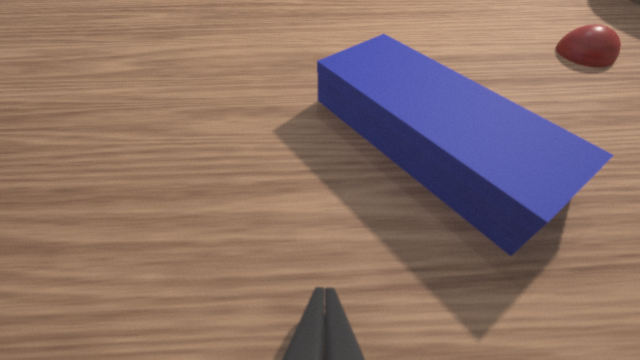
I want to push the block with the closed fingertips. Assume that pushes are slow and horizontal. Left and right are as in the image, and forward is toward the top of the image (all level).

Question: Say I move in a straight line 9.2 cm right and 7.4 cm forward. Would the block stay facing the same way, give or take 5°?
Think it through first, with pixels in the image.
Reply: The push goes from (324, 298) to (508, 145).
In the image, it goes mostly right.
The center of mass is at (434, 122). Projected to the push's height, it's at (429, 135).
The push's line passes below the center of mass.
Pushing right, below the center of mass, turns it counterclockwise.
Answer: No
